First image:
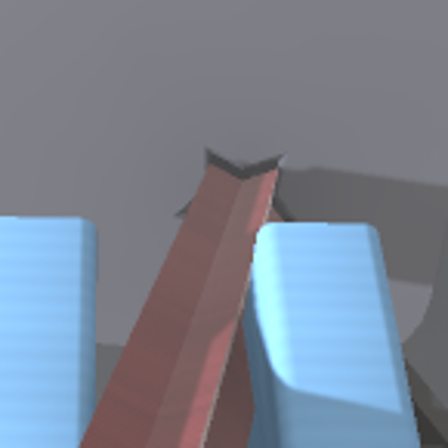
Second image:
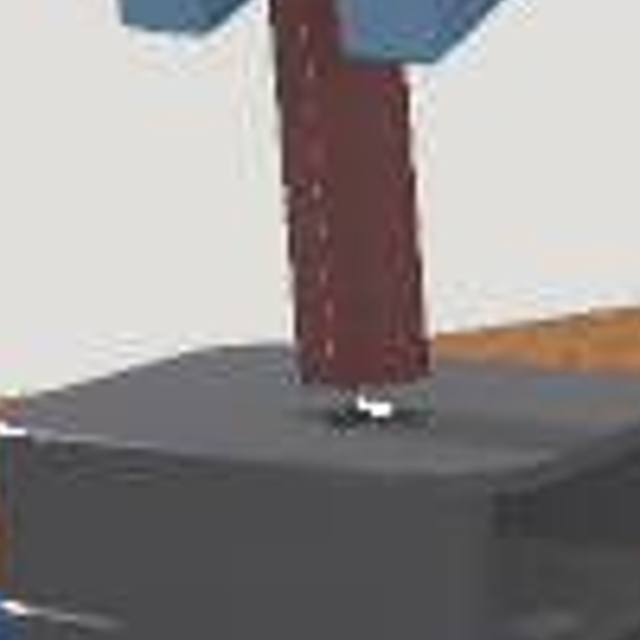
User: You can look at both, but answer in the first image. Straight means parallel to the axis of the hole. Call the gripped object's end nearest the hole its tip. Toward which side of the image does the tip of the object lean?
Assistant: Right

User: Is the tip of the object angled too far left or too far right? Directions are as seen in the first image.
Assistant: Too far right

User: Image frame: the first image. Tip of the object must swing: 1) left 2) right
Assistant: 1

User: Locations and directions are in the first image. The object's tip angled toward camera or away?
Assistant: away

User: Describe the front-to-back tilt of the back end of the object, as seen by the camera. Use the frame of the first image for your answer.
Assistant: Leaning toward the camera
